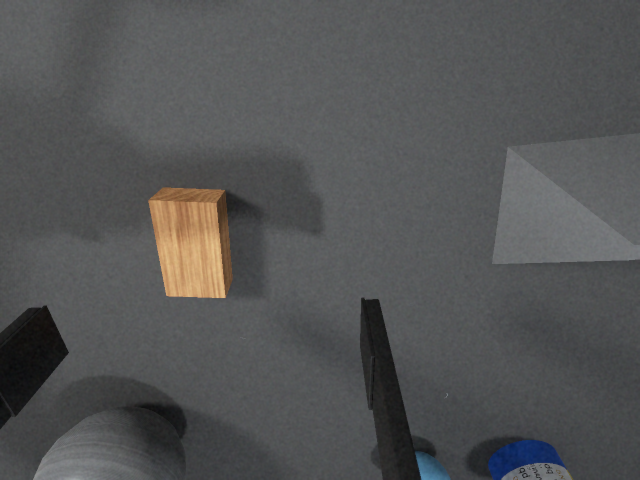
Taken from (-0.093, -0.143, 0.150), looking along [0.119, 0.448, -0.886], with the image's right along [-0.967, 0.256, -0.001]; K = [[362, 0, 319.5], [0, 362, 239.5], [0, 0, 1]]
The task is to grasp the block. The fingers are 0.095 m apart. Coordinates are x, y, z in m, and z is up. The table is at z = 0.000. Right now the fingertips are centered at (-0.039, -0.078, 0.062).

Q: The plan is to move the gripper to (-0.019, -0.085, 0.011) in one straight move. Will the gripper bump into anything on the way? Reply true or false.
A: false

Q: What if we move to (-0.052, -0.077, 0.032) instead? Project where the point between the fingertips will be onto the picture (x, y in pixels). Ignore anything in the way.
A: (261, 269)

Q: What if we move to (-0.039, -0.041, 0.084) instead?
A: (236, 464)

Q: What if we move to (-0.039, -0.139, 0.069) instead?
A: (92, 141)

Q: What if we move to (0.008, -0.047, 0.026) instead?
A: (160, 343)

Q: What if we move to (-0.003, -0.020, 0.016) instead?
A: (211, 364)

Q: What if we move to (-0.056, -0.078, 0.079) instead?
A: (249, 354)

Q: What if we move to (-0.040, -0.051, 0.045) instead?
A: (249, 348)
